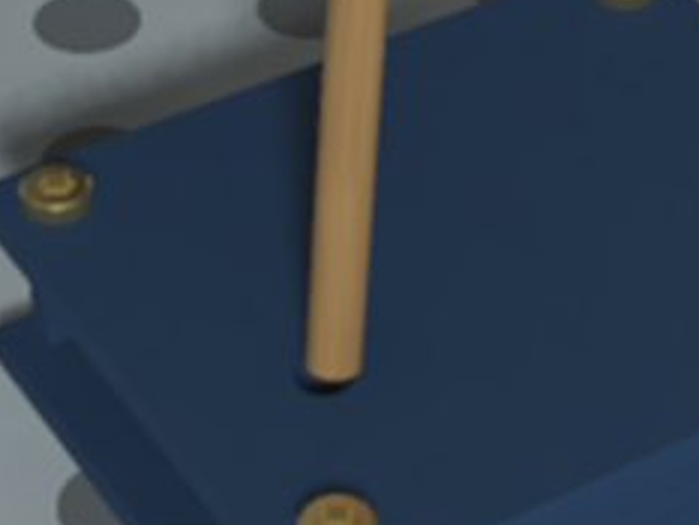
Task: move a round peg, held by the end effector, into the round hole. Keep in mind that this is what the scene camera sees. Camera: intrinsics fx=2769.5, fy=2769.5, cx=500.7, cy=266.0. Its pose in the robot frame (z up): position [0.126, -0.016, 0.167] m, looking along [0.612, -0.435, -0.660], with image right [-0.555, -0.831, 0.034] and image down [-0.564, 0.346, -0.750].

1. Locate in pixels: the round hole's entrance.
(324, 374)
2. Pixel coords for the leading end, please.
(333, 364)
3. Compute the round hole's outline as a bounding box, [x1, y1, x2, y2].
[293, 353, 354, 396]
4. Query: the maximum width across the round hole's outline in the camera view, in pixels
61
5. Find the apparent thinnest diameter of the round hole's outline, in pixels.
42
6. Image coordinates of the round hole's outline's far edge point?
(323, 353)
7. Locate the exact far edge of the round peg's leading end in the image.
(332, 350)
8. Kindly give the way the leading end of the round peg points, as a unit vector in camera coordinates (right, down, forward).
[-0.09, 0.86, 0.50]
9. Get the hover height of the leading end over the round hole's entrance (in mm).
2.2
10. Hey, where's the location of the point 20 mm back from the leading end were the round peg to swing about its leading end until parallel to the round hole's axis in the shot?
(331, 176)
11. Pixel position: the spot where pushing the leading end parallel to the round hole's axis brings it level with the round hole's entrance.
(333, 384)
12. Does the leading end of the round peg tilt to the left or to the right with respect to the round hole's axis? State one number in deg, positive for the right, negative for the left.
-4
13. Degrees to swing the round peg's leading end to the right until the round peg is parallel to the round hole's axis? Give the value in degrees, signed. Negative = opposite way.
4
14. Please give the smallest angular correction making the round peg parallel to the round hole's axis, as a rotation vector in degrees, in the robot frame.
[-9, -8, 0]
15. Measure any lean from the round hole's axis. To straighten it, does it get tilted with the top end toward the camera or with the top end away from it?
Top toward
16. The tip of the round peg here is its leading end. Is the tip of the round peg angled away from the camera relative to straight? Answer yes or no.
no
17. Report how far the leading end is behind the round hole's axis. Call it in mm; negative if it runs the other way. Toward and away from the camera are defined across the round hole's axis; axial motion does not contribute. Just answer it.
-1.1
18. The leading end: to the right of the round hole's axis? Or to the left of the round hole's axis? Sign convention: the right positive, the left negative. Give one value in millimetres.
0.8
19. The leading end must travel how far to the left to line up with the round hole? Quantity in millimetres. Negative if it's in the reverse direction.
0.8
